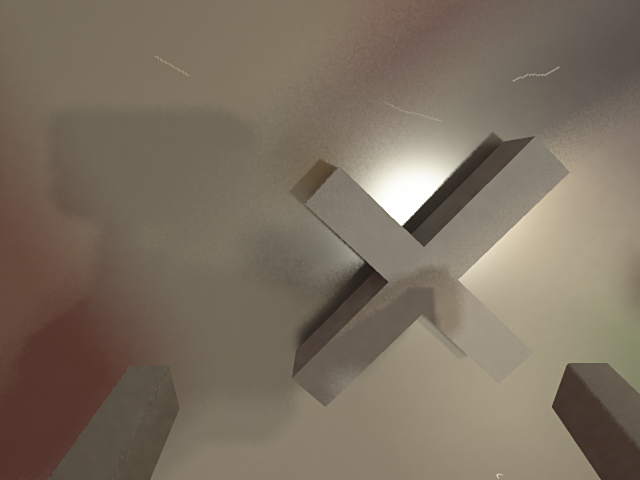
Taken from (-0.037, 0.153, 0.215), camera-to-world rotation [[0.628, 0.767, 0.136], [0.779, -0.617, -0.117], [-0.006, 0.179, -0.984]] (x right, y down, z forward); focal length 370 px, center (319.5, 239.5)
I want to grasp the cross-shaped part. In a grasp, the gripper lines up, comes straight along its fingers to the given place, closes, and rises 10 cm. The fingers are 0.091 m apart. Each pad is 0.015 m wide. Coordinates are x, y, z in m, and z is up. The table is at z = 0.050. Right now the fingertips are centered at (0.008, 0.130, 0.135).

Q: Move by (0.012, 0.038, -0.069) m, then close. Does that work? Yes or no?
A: Yes
